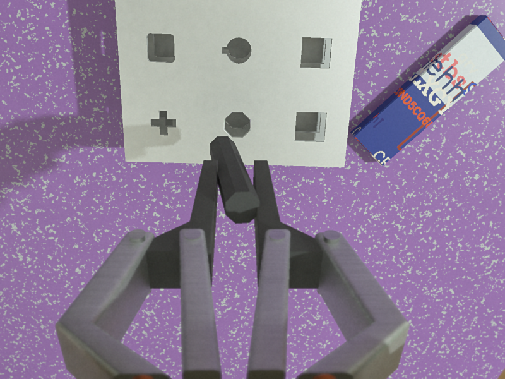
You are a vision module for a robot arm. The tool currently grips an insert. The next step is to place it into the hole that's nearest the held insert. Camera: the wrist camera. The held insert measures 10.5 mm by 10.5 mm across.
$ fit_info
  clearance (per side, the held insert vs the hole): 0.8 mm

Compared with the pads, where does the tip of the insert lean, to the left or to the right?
left

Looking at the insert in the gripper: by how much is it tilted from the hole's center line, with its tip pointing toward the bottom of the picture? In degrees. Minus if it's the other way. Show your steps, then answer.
Tip at (222, 148)
50 mm back along its center line: (237, 193)
If it were straight, that would be at (215, 192)
The difference has a component of 1.1 px toward the bottom of the picture
At about 2.83 px/mm, that's 1.1 / 2.83 = 0.4 mm
Its tail end leans asin(0.4 / 50) = 0° that way
Answer: 0

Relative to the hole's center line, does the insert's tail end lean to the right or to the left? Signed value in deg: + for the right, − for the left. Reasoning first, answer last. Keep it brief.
Tip at (222, 148)
50 mm back along its center line: (237, 193)
If it were straight, that would be at (215, 192)
The difference has a component of 22.0 px to the right
At about 3.05 px/mm, that's 22.0 / 3.05 = 7.2 mm
Its tail end leans asin(7.2 / 50) = 8° that way, so its tip points to the left
Answer: 8

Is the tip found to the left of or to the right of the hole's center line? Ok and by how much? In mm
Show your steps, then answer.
Tip at (222, 148), hole at (237, 125)
Gap along the axis ≈ 28.8 mm
Pushed straight in, it lands at (225, 130)
Its miss has a component of 12.1 px to the left
Scale that way ≈ 2.11 px/mm
Offset = 12.1 / 2.11 = 5.7 mm
Answer: left, 5.7 mm

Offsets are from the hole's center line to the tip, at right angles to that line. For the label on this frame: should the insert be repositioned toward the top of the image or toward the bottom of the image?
Top

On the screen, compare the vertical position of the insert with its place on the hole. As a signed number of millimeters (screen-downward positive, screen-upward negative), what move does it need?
-2.7 mm
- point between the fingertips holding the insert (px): (235, 176)
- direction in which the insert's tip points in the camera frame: [-0.15, -0.37, 0.92]
